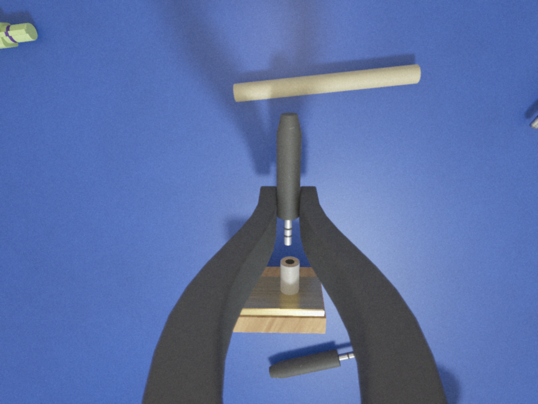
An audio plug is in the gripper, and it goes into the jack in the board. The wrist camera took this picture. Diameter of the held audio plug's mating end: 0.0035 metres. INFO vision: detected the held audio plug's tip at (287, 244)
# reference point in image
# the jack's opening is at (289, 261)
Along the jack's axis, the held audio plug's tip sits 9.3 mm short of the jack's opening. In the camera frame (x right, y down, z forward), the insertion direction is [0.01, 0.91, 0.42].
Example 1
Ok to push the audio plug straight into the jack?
No. Move the audio plug 1.1 mm to the right. Then slide it straight in.
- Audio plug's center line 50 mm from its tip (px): (289, 128)
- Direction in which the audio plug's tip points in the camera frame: [0.01, 0.91, 0.42]
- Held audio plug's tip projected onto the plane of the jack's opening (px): (287, 262)
